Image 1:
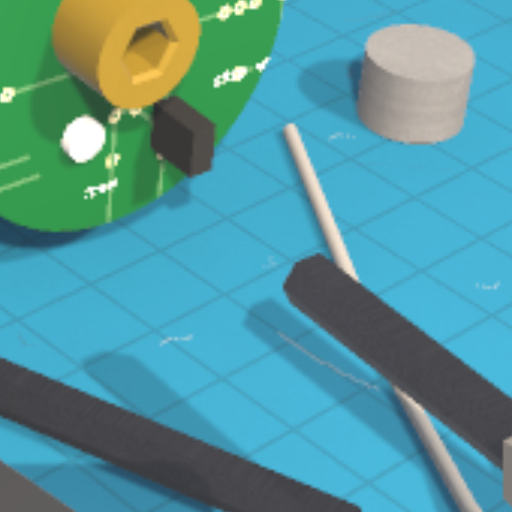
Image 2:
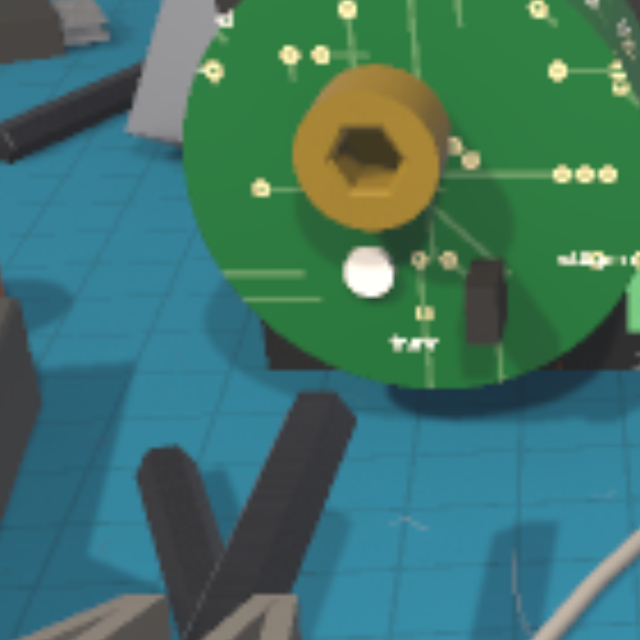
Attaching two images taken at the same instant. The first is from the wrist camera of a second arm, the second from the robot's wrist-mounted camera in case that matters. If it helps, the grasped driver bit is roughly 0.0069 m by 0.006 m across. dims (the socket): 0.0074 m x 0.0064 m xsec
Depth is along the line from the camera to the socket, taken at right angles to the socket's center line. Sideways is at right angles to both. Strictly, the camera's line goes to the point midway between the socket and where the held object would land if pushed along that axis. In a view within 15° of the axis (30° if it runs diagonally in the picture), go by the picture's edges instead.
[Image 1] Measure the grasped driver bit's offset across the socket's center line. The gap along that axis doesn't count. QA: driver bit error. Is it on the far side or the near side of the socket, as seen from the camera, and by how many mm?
Far side, 10 mm
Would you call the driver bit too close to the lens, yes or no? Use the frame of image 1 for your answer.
No
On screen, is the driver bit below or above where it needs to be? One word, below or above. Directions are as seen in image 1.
below
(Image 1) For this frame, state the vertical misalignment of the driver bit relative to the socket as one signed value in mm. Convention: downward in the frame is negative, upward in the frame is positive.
-10 mm
